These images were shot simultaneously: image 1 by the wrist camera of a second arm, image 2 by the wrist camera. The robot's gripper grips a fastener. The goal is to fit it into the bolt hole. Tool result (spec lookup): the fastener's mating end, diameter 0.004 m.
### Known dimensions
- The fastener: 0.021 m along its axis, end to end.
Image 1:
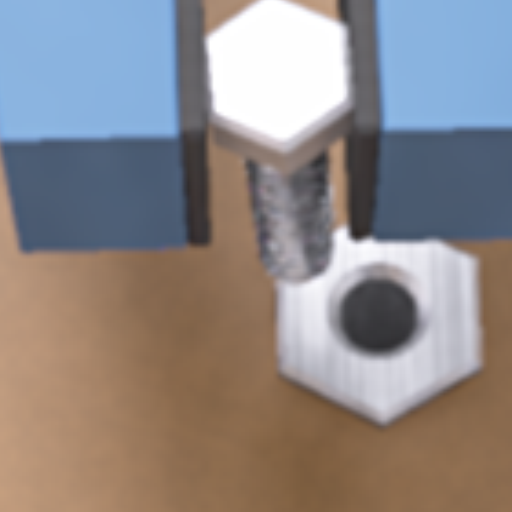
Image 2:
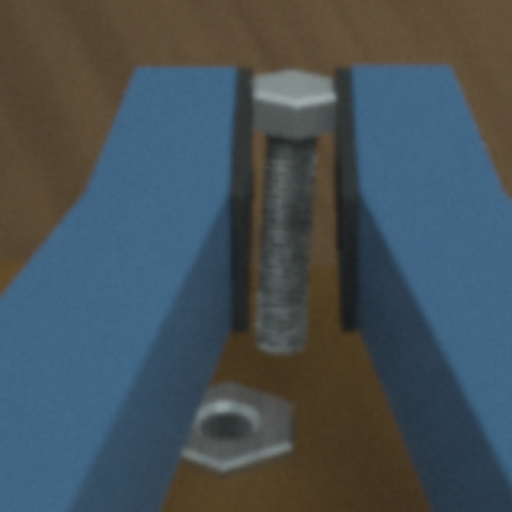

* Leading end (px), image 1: (297, 248)
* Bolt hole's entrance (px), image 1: (378, 310)
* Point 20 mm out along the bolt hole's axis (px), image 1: (388, 138)
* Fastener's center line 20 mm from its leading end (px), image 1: (278, 83)
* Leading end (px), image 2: (280, 343)
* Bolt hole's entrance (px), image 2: (226, 420)
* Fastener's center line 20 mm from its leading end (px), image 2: (293, 102)
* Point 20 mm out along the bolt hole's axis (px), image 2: (226, 195)
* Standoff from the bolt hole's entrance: 7 mm
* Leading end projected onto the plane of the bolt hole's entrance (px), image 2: (279, 423)
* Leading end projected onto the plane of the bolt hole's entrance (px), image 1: (298, 307)
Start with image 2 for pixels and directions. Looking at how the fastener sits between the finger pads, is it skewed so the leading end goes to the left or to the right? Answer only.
Left
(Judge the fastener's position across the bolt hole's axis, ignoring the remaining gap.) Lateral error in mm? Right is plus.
4 mm
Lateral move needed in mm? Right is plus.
-4 mm
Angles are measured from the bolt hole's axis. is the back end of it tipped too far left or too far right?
right
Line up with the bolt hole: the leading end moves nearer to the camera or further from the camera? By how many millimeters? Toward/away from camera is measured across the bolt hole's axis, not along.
0 mm
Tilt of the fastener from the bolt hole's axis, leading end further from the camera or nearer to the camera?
Nearer
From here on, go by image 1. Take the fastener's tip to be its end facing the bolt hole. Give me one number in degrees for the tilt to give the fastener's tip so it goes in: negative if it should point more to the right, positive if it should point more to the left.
+2°
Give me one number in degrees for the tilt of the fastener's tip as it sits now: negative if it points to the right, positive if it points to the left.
-2°
